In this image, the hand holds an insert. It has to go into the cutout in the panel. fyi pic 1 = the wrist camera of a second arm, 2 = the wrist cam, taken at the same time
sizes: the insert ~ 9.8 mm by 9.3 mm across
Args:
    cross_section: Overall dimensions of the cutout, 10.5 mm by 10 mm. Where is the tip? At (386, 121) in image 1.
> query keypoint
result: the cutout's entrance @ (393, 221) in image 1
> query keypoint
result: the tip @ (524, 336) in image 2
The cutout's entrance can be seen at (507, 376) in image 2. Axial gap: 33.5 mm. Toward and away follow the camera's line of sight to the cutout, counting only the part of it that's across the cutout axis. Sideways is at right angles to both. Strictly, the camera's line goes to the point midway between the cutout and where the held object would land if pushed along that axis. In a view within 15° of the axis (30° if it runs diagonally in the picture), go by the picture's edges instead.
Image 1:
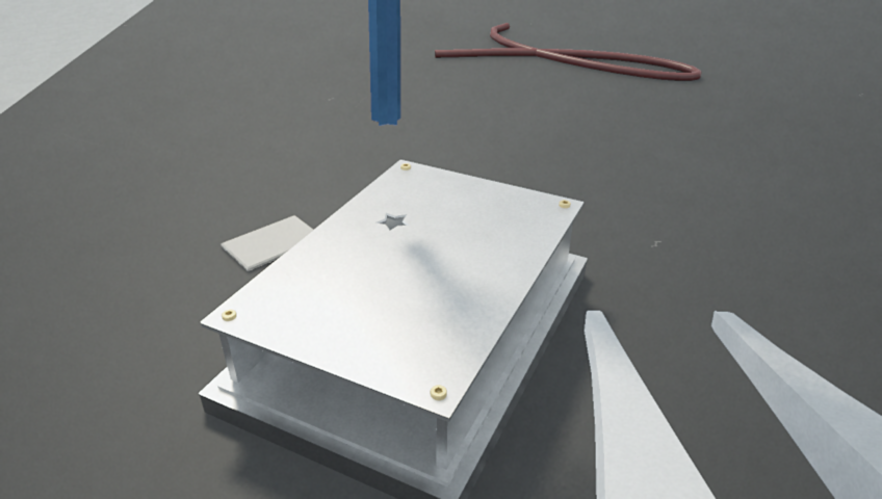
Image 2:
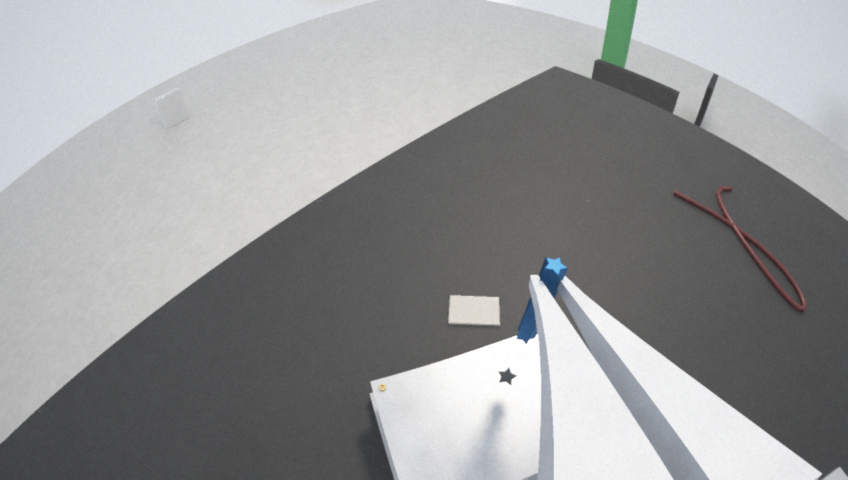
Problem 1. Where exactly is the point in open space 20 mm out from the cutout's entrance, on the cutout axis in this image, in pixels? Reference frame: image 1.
(391, 169)

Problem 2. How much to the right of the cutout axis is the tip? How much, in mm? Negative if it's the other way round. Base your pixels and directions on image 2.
1

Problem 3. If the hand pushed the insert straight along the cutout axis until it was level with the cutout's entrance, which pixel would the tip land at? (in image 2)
(513, 364)

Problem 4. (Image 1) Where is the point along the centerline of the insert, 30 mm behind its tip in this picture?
(385, 27)

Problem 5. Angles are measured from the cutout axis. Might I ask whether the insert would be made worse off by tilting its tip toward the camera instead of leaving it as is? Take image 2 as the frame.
Yes

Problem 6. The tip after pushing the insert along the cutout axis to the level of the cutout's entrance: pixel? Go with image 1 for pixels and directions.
(390, 209)

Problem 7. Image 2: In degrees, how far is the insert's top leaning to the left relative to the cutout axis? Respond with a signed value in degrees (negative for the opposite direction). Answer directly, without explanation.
-2

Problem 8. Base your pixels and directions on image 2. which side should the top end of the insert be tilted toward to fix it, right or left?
left

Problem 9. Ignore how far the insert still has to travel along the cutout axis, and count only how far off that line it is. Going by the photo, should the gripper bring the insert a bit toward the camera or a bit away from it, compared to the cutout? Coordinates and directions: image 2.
A bit toward the camera, 8 mm.

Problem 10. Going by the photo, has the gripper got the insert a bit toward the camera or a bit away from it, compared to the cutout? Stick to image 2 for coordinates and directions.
A bit away from the camera, 8 mm.

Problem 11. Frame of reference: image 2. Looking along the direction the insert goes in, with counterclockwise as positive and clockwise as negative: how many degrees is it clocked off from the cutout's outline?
-17°

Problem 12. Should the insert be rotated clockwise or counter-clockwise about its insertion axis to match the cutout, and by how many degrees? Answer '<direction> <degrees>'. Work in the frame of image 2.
counter-clockwise 17

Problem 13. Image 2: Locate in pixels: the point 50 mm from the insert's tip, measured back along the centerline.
(553, 269)

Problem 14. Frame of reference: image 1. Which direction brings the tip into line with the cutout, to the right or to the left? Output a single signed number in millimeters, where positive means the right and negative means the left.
1

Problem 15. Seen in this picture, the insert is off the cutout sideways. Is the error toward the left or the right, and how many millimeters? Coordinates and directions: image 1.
Toward the left, 1 mm

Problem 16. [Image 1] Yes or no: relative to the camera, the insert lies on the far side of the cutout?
Yes

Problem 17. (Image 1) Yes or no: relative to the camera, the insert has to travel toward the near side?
Yes
